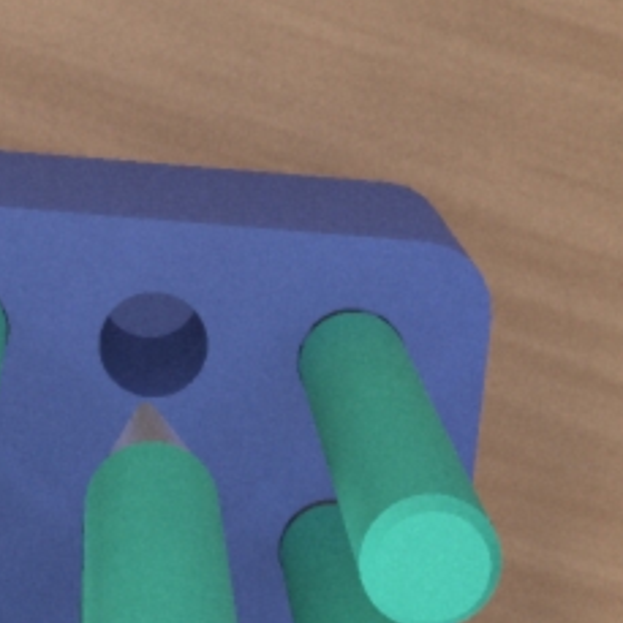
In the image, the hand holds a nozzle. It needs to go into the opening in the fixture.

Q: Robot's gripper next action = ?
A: Shift the nozzle 1.0 mm right and 0.8 mm to the near side. Then push it straight in.
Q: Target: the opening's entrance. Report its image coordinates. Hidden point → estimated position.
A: (153, 344)
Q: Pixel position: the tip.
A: (146, 412)
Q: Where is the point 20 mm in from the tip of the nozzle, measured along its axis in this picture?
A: (151, 493)
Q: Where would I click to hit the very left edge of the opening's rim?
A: (98, 347)
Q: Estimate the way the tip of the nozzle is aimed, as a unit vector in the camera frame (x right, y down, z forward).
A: [0.00, -0.17, 0.99]
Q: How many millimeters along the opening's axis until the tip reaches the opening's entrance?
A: 18.9 mm
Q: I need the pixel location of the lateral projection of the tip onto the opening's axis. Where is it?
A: (156, 403)
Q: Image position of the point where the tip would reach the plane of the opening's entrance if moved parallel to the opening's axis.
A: (143, 353)
